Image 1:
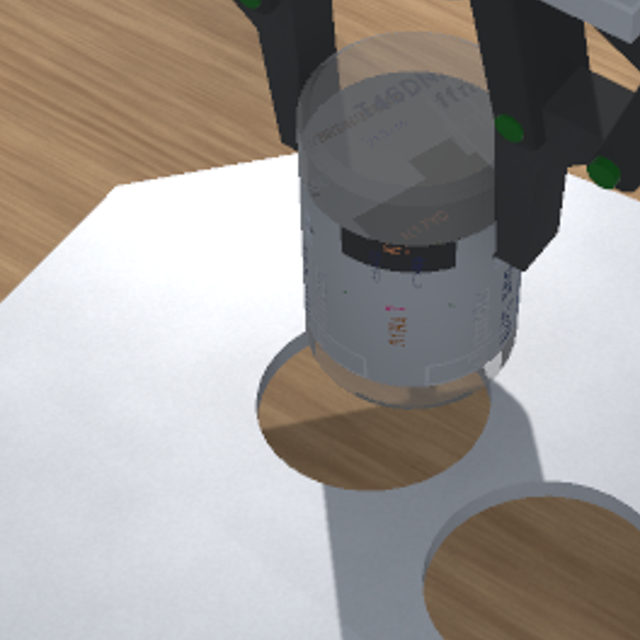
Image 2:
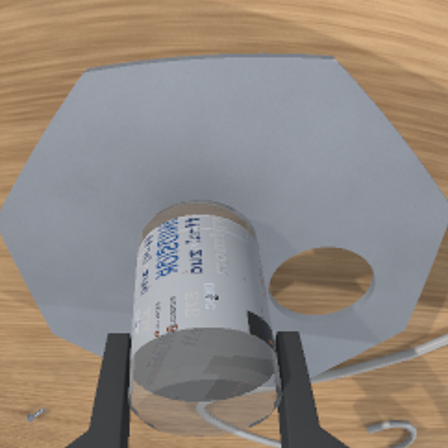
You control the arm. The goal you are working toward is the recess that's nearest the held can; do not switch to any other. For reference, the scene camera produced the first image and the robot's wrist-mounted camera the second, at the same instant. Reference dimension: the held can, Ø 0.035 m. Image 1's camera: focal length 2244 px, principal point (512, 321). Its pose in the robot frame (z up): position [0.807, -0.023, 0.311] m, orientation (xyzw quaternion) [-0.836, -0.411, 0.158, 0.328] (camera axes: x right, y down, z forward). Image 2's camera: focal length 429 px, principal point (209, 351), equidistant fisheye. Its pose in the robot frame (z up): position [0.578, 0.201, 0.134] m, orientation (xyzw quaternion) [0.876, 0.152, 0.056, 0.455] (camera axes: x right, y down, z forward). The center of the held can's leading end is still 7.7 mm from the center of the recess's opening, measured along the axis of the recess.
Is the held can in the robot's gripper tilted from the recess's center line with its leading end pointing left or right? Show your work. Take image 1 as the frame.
Leading end at (411, 329)
50 mm back along its center line: (415, 128)
If it were straight, that would be at (402, 105)
The difference has a component of 11.4 px right
At about 6.68 px/mm, that's 11.4 / 6.68 = 1.7 mm
Its tail end leans asin(1.7 / 50) = 2° that way, so its leading end points left
So: Left

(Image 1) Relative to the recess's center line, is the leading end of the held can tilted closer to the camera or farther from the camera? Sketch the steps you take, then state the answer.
If it were straight, the held can would be seen about 42° from end-on
It's seen about 37° from end-on
Its tail end leans 42 - 37 = 5° closer to the camera, so its leading end points farther from the camera
So: Farther

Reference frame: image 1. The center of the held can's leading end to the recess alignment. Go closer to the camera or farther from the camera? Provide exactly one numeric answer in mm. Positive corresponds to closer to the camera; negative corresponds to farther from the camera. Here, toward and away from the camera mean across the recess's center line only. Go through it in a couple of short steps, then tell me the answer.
Image 1: leading end at (411, 329), recess at (373, 398)
Image 2: leading end at (197, 242), recess at (198, 251)
Let g be the gap along the axis, d the offset away from image 1's camera, and s the offset to the right in image 1
s ≈ 6.9 mm
In image 1 it looks 11.0 mm out along the axis: 0.65 g + 0.76 d - 0.01 s = 11.0
In image 2 it looks -2.9 mm out along the axis: 0.66 g - 0.55 d - 0.51 s = -2.9
Solving: g = 7.6 mm, d = 8.0 mm
So: 8.0
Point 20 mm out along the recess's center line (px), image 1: (368, 317)
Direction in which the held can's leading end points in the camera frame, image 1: [-0.05, 0.60, 0.80]
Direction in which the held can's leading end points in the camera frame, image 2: [-0.05, -0.85, 0.53]
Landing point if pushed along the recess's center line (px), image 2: (199, 226)
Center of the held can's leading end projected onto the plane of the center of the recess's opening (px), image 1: (412, 360)

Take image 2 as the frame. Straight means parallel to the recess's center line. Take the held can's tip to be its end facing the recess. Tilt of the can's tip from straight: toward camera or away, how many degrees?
Toward, 3°

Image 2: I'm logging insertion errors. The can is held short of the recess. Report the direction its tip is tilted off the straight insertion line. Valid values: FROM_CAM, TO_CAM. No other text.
TO_CAM
